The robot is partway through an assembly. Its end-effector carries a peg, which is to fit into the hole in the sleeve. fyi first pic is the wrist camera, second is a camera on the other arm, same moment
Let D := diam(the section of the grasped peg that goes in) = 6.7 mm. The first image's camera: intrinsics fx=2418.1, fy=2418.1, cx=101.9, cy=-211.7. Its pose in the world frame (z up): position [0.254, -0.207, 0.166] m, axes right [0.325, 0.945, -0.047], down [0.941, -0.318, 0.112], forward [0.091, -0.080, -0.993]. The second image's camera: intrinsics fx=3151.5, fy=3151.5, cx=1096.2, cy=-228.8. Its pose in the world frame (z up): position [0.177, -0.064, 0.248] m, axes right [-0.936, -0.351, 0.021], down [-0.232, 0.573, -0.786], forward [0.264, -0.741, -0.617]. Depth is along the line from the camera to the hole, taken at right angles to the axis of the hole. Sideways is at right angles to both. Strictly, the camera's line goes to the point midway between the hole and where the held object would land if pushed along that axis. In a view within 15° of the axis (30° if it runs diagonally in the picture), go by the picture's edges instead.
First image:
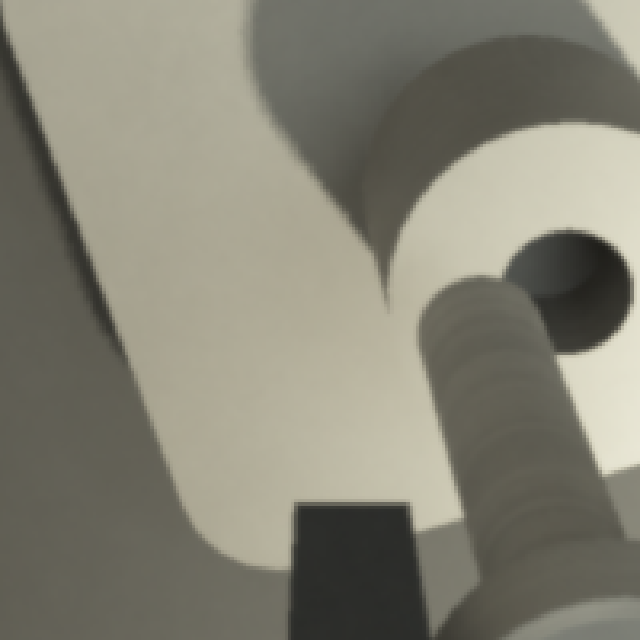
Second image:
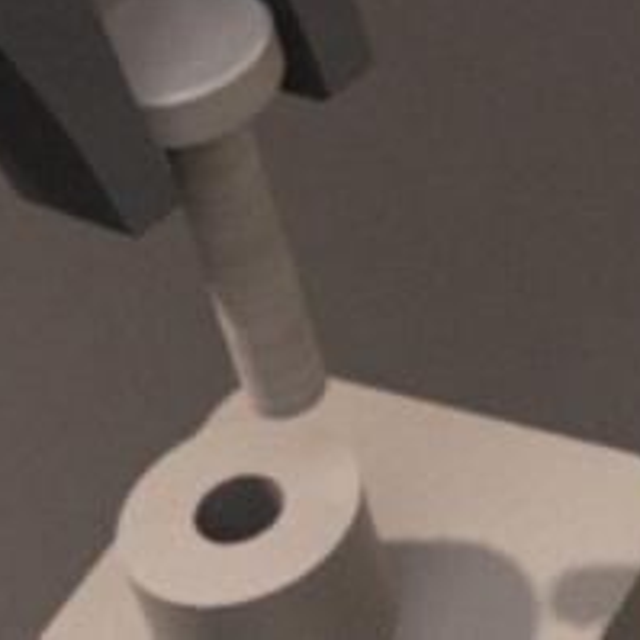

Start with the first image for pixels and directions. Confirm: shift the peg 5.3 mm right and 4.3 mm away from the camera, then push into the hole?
Yes. It's already straight, so go ahead.
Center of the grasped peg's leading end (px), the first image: [479, 334]
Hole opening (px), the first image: [566, 292]
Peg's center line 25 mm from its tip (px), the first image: [560, 580]
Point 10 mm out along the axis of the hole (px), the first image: [599, 369]
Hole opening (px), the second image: [239, 509]
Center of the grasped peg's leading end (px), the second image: [287, 390]
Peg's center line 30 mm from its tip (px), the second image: [202, 127]
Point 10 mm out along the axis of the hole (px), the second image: [211, 429]
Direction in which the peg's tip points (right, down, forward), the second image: [0.07, 0.81, 0.59]
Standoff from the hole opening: 10.3 mm
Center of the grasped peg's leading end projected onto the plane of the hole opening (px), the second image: [314, 472]
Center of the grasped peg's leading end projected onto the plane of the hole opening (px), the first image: [455, 257]
